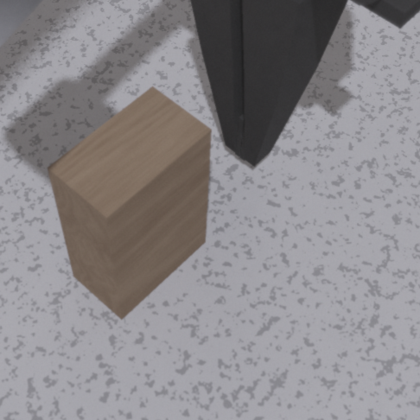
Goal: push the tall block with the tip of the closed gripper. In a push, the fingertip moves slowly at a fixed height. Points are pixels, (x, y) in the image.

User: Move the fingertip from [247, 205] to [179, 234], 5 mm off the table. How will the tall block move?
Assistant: It slides along with almost no turn.
